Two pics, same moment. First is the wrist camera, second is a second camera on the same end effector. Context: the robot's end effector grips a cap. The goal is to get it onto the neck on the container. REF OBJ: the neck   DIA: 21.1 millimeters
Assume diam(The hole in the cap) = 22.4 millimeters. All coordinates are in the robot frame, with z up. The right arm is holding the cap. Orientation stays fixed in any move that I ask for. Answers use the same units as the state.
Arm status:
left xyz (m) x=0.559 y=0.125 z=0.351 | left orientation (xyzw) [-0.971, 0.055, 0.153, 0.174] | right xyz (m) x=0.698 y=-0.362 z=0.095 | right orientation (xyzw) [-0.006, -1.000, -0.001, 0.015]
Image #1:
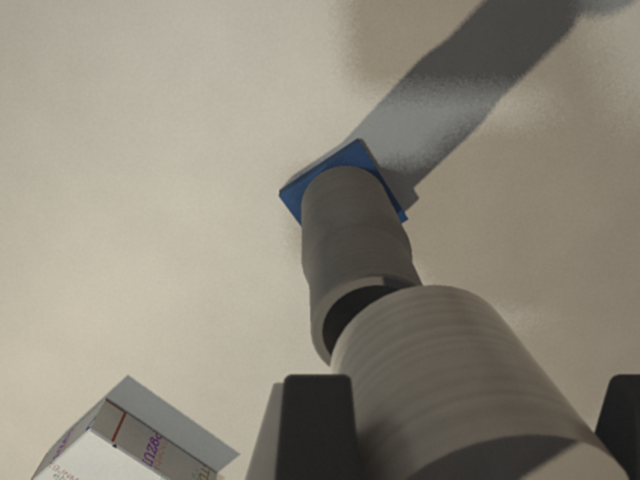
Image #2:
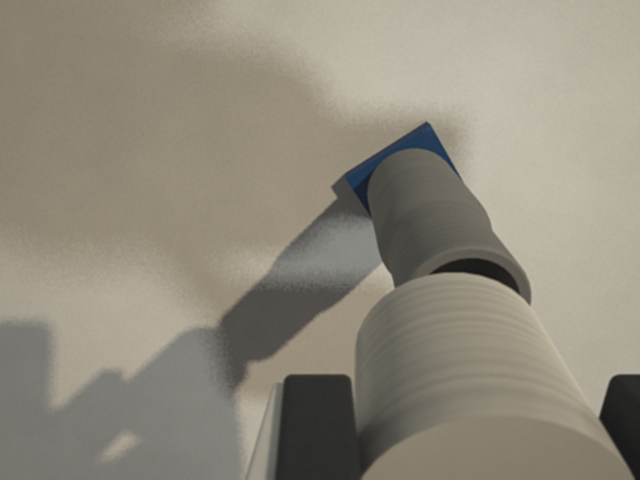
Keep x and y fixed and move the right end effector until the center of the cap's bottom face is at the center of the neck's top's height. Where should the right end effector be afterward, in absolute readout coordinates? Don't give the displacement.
x=0.698 y=-0.362 z=0.084
